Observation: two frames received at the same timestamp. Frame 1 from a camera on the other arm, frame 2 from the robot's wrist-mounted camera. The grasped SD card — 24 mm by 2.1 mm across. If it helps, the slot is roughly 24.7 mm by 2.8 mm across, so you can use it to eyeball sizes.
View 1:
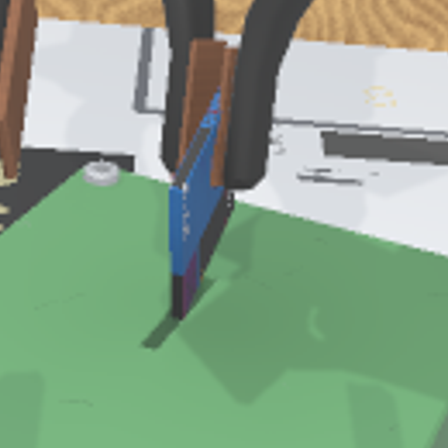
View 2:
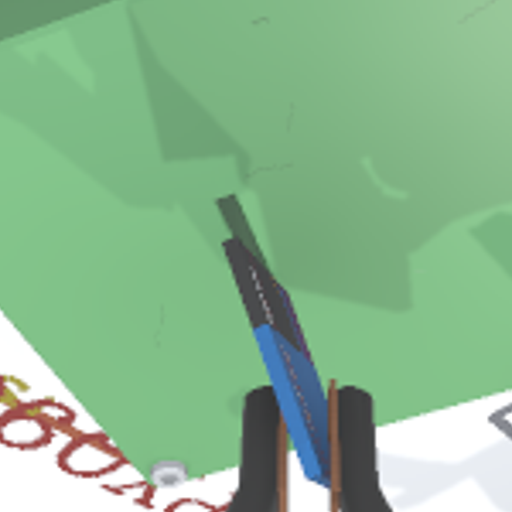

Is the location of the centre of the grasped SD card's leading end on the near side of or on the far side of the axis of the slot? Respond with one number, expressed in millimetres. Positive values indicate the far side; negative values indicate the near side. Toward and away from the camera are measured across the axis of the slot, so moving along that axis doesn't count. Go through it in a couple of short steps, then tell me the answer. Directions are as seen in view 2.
View 2: leading end at (257, 269), slot at (255, 261)
View 1: leading end at (203, 262), slot at (180, 310)
Let g be the gap along the axis, d the offset away from view 2's camera, and s the offset to the right in view 2
s ≈ 0.2 mm
In view 2 it looks 1.0 mm out along the axis: 0.71 g + 0.7 d = 1.0
In view 1 it looks 7.9 mm out along the axis: 0.85 g - 0.44 d - 0.29 s = 7.9
Solving: g = 6.6 mm, d = -5.3 mm
Final answer: -5.3
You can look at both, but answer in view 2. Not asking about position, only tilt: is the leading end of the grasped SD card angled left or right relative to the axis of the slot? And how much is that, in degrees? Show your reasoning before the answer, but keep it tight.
Leading end at (257, 269)
20 mm back along its center line: (306, 404)
If it were straight, that would be at (275, 385)
The difference has a component of 27.6 px right
At about 7.64 px/mm, that's 27.6 / 7.64 = 3.6 mm
Its rear end leans asin(3.6 / 20) = 10° that way, so its leading end points left
Final answer: Left, 10 degrees
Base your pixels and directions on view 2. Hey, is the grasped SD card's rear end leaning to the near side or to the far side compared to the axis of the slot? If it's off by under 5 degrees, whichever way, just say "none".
Far side
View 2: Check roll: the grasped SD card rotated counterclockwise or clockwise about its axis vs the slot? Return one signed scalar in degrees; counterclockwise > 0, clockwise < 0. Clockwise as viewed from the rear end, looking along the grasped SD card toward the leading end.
4
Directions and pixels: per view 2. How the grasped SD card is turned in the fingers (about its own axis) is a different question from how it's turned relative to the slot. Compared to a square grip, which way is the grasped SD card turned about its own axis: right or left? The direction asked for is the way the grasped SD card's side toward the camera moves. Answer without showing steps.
Left
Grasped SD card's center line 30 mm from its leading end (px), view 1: (205, 138)
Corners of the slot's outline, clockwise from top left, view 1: (202, 274), (217, 278), (155, 349), (139, 344)
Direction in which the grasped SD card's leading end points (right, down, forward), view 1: [-0.07, 0.61, 0.79]
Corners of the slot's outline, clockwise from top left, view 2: (215, 201), (234, 195), (289, 313), (272, 318)
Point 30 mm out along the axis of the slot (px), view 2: (281, 430)
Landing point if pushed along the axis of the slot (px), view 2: (251, 233)
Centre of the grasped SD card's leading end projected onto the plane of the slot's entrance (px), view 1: (200, 297)
